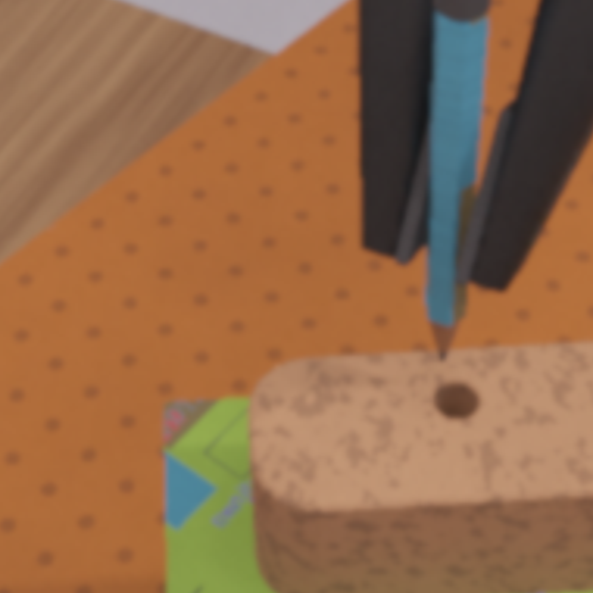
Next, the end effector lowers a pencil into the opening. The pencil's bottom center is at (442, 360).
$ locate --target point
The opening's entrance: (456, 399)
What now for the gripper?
Tilt the pencil's upper end 3 deg right, pivoting on its bottom. Shift the pencil 3.4 mm right and 2.6 mm to the near side. Then slide it straight in.
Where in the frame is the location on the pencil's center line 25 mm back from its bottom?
(447, 268)
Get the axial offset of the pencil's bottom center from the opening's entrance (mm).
7.6
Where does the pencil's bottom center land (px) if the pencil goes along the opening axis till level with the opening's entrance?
(439, 385)
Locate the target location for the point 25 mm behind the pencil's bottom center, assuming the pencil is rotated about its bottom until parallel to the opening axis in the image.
(454, 270)
